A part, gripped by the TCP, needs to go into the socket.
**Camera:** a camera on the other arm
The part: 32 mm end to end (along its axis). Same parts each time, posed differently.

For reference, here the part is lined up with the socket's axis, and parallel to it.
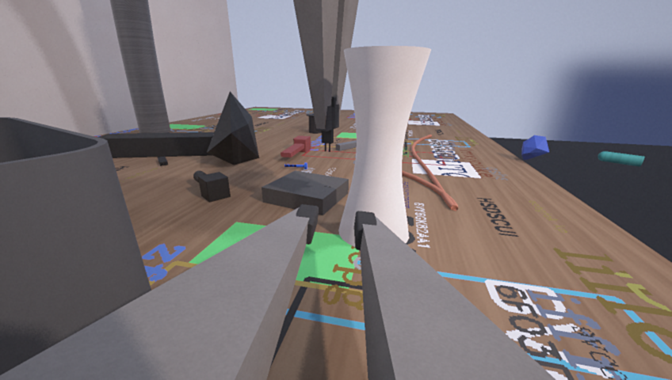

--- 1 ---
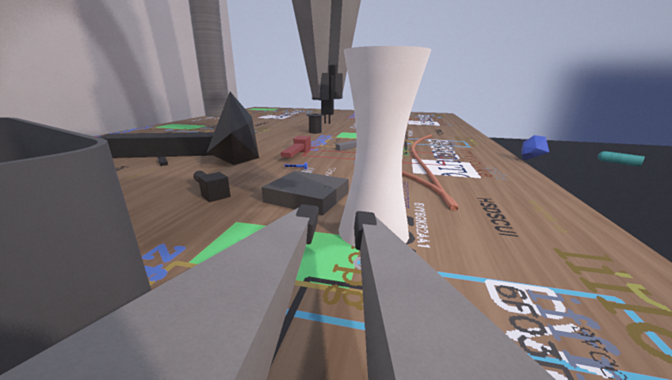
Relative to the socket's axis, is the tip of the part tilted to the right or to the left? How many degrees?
0°

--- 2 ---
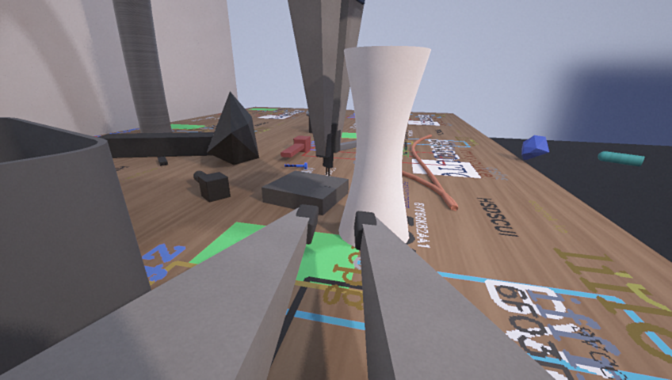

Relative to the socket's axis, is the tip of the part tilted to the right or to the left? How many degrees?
Left, 1°

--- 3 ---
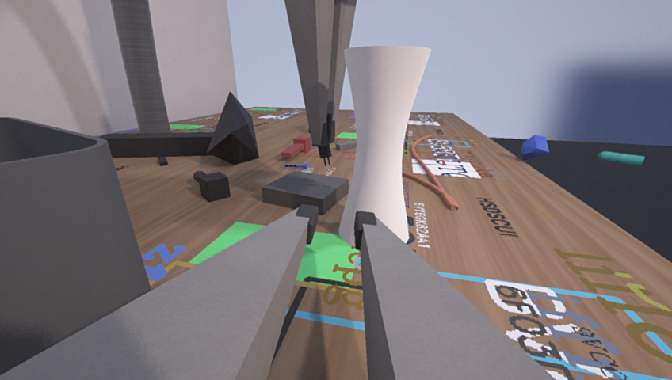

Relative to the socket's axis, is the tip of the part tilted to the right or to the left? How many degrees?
Right, 12°

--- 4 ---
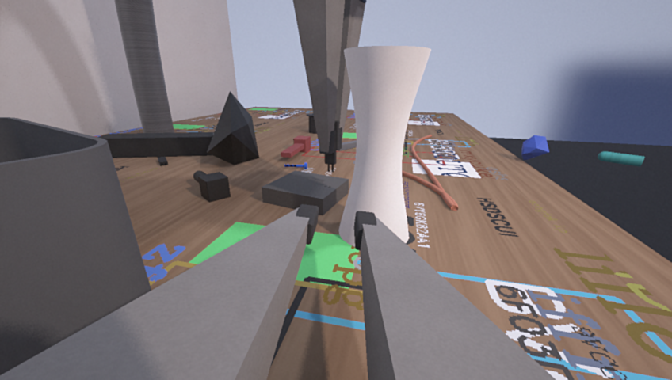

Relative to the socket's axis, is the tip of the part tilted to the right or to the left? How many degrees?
Right, 1°

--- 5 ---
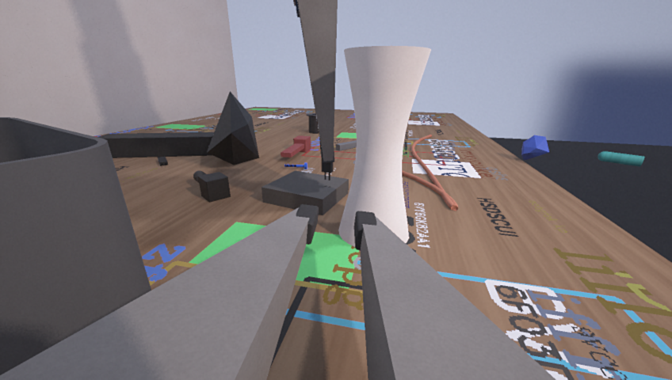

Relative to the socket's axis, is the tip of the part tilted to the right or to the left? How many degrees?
0°

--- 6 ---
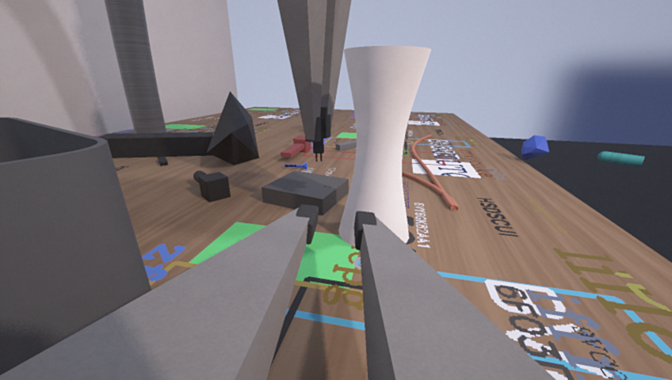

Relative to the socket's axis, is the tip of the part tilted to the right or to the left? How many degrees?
Right, 2°
